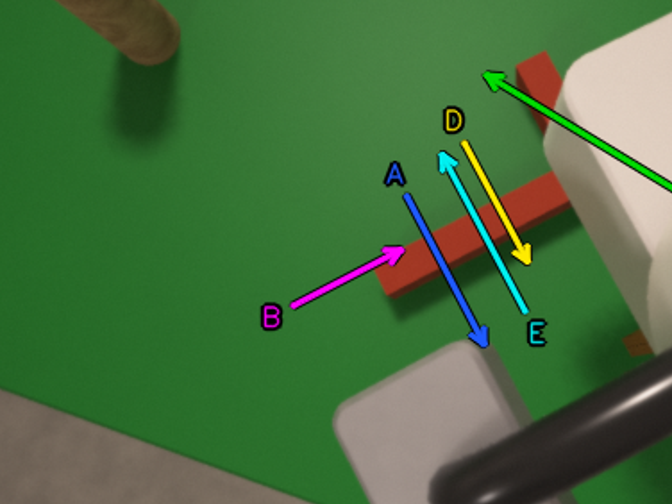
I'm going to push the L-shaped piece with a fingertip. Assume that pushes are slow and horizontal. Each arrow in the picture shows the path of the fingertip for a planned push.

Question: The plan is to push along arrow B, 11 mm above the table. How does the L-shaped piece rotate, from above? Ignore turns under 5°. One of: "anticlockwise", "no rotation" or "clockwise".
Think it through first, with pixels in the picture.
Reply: The push goes from [293, 305] to [400, 250].
In the picture, it goes mostly right.
The center of mass is at [513, 190].
The push's line passes through the center of mass.
Pushing right, through the center of mass, slides it with almost no turn.
Answer: no rotation
